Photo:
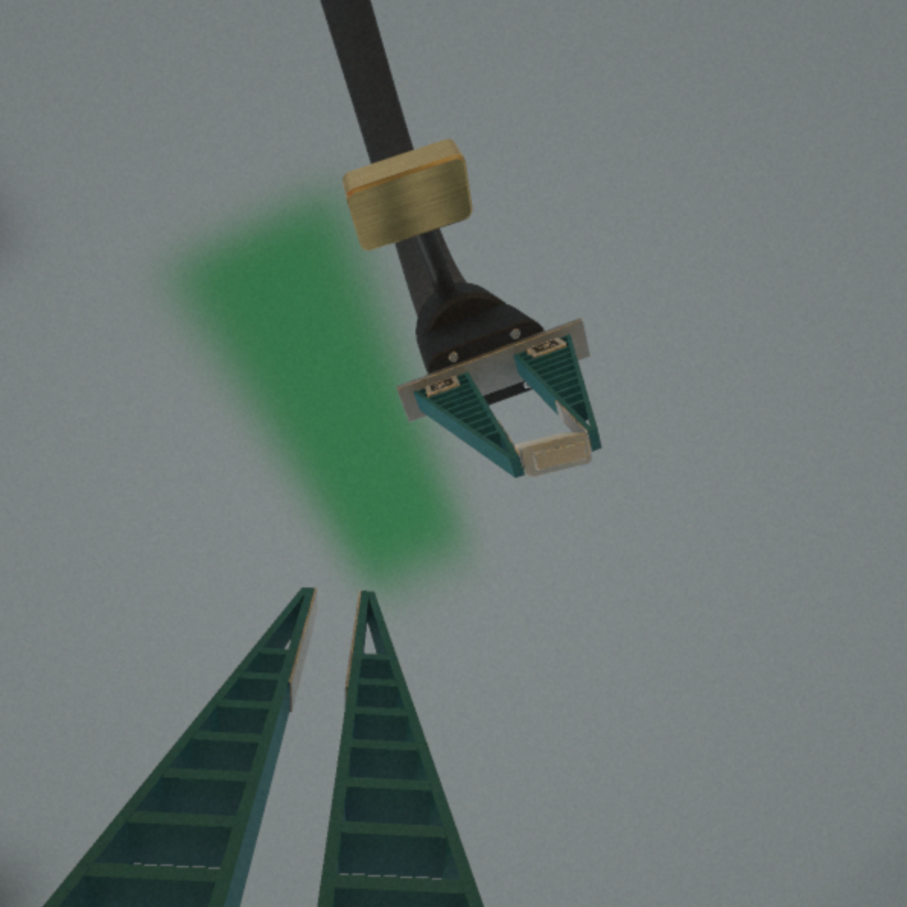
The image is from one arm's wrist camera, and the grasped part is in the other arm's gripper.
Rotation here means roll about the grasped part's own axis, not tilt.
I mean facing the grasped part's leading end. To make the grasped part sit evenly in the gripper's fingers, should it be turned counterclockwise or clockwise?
Counterclockwise
